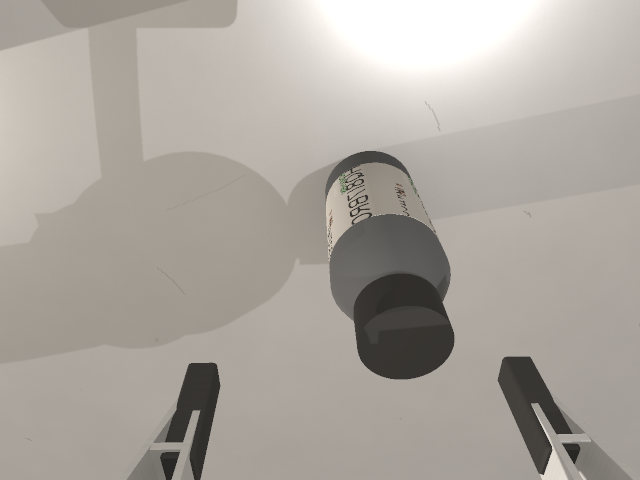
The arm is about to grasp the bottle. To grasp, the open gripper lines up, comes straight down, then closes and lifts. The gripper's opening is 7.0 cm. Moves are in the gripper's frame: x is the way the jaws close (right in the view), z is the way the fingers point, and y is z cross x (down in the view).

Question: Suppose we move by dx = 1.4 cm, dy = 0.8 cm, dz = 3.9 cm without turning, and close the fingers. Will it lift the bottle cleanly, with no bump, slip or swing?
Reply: Yes

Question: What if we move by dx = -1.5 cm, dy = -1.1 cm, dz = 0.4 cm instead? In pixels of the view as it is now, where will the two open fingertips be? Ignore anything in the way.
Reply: (155, 331) and (441, 325)

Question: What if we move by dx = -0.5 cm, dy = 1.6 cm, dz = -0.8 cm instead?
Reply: (203, 446) and (481, 440)

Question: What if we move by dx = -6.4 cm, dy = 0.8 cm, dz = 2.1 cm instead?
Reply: (18, 345) and (256, 340)

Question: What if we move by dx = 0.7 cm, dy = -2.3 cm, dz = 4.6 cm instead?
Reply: (257, 209) and (483, 205)
